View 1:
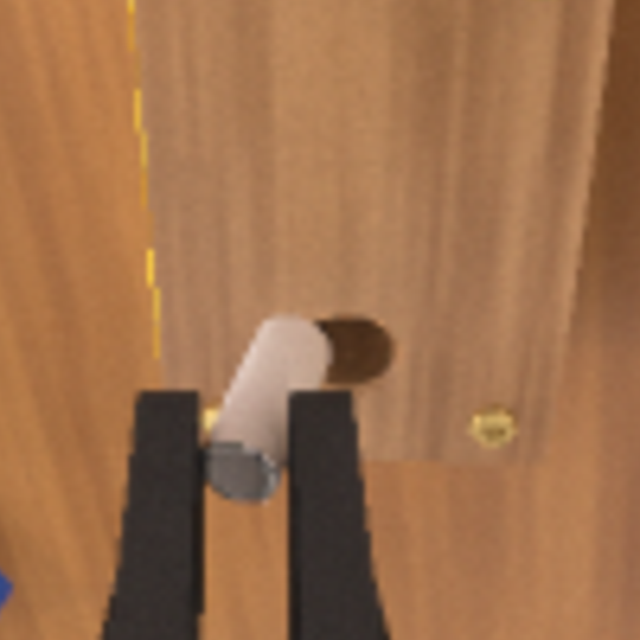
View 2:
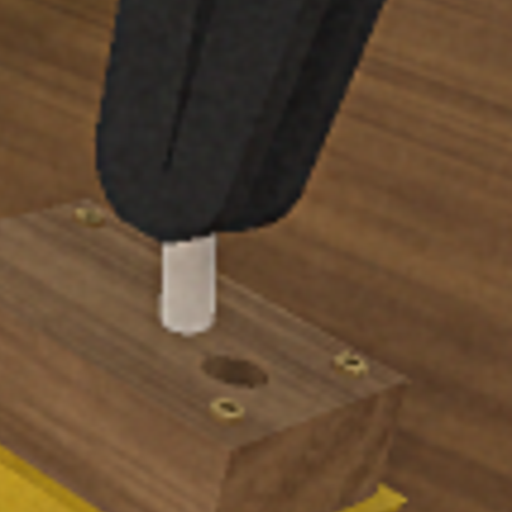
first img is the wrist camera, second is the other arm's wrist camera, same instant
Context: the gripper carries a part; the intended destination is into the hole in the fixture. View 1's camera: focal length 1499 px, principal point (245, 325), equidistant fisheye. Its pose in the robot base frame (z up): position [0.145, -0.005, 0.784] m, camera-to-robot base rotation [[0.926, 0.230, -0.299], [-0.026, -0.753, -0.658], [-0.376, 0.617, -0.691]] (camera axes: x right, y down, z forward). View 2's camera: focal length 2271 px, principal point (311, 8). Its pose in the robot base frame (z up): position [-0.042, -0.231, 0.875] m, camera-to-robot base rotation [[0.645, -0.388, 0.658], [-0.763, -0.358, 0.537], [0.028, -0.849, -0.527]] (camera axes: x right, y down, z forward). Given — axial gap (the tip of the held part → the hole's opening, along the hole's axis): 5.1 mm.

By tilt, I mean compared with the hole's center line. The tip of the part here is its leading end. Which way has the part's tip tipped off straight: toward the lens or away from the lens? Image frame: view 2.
Away from the lens, by 9.8°.
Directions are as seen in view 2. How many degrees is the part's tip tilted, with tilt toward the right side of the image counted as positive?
9.8°
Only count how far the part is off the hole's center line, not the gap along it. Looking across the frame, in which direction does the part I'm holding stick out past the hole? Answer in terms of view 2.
To the left.
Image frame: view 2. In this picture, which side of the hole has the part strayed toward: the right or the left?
It has strayed toward the left.
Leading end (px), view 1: (293, 347)
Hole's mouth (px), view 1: (346, 357)
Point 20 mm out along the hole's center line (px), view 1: (343, 532)
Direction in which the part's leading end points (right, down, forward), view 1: [0.29, -0.60, 0.74]
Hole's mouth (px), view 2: (235, 367)
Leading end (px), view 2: (187, 318)
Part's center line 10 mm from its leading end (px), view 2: (189, 248)
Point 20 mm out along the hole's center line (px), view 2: (273, 219)
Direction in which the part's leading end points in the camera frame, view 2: [-0.05, 0.90, 0.44]
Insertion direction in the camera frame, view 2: [-0.23, 0.93, 0.29]
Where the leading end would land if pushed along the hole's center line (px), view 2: (178, 355)
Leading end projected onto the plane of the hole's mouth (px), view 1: (295, 306)
